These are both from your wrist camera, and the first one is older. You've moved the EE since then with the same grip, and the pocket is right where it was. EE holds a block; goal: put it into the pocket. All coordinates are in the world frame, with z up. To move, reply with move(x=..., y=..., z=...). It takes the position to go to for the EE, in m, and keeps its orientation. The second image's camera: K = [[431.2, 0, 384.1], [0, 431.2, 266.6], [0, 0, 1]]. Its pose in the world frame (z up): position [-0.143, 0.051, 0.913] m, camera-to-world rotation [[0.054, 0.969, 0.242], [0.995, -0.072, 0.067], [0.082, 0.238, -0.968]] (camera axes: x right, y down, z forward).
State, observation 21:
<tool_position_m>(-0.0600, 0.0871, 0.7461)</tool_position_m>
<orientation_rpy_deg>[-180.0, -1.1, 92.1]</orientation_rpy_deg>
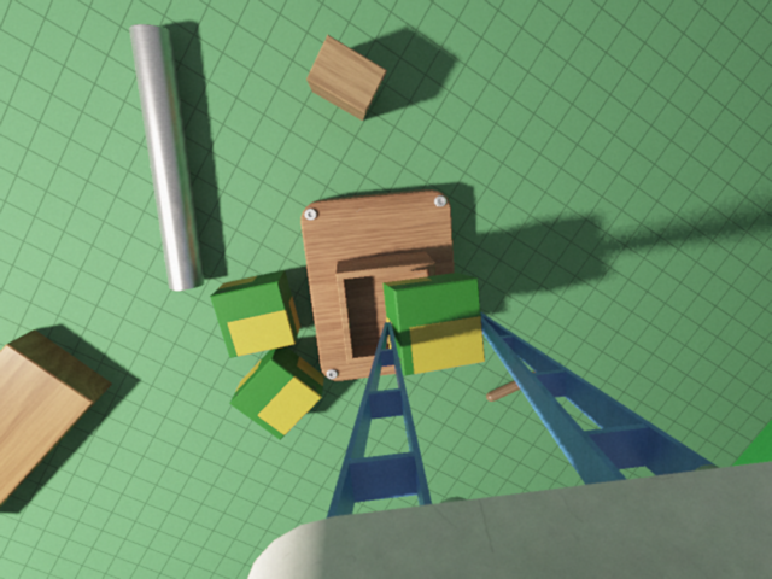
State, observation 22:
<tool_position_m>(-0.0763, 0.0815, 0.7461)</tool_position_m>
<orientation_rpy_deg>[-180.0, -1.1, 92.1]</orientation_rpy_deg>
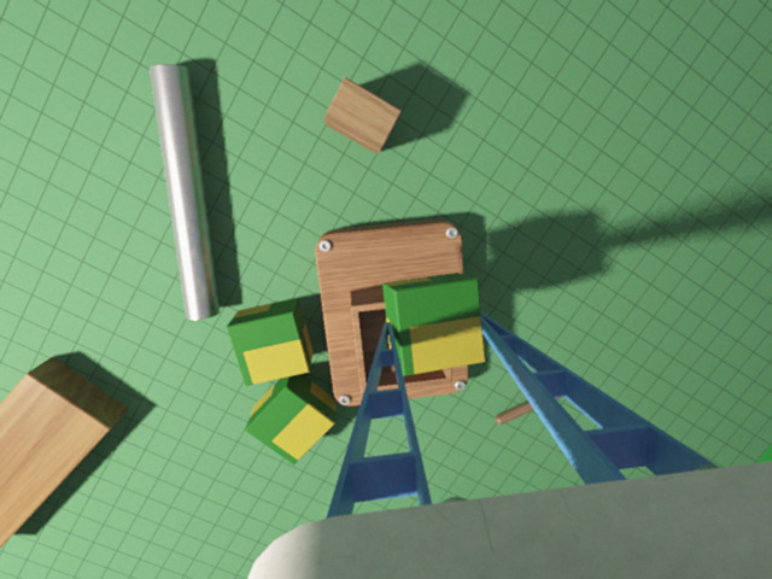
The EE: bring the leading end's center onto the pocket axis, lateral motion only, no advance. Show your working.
Now at (-0.0763, 0.0815, 0.7461)
Move by (0.0193, -0.0084, 0.0000)
x: -0.0763 + 0.0193 = -0.0570
y: 0.0815 - 0.0084 = 0.0731
z: 0.7461 + 0.0000 = 0.7461
So: move(x=-0.0570, y=0.0731, z=0.7461)
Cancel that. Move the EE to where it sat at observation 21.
move(x=-0.0600, y=0.0871, z=0.7461)
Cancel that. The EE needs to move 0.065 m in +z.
move(x=-0.0763, y=0.0815, z=0.8111)
